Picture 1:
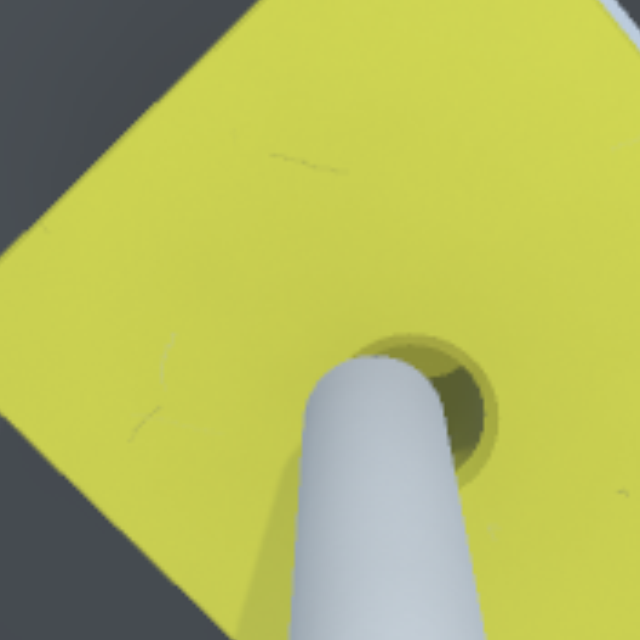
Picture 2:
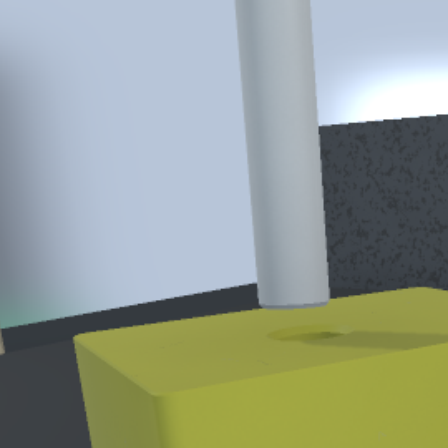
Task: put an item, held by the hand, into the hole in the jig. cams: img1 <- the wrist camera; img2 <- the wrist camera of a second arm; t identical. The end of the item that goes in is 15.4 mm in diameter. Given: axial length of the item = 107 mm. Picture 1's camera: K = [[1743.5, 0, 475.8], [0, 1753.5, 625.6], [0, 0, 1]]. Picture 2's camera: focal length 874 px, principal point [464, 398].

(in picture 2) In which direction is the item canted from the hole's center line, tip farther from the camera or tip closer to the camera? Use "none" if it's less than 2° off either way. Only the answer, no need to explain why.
Closer

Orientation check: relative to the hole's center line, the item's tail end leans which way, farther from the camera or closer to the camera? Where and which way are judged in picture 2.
Farther

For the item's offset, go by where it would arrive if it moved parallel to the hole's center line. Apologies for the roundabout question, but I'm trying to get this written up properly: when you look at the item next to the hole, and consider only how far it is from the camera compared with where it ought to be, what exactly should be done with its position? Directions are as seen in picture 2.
Move it farther from the camera

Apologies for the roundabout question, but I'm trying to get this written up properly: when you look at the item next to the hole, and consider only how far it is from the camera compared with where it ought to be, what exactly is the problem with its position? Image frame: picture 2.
It's too close to the camera

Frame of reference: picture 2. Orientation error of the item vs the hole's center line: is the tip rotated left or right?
Left

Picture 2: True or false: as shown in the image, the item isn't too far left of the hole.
False

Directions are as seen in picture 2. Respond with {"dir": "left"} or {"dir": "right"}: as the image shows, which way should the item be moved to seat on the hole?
{"dir": "right"}

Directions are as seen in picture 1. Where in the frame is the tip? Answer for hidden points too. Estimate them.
[374, 422]

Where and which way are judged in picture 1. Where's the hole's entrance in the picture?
[412, 419]

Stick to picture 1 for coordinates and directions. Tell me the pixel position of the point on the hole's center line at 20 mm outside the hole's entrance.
[405, 475]

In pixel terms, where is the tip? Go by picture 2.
[294, 306]

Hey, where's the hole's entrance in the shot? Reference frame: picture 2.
[310, 332]

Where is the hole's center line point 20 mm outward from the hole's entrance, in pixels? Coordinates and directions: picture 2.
[301, 243]

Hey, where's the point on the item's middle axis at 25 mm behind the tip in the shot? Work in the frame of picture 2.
[286, 190]

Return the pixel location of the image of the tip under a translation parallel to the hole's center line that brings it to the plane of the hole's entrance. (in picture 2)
[297, 335]

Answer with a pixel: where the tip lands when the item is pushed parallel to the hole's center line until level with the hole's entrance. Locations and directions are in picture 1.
[377, 405]

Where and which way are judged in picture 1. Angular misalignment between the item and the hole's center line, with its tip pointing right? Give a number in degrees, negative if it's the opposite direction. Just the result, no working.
-4.1

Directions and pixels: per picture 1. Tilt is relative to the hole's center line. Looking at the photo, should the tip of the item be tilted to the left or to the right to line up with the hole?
To the right.

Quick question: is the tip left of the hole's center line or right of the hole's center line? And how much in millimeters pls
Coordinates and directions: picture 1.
4.2 mm left

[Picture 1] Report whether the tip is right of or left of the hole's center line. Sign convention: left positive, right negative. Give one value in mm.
4.2
